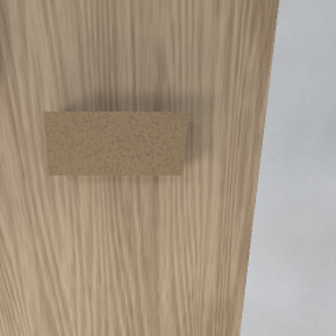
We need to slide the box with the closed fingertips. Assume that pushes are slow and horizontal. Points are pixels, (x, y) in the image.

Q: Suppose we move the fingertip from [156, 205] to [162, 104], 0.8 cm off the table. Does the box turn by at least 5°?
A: Yes.
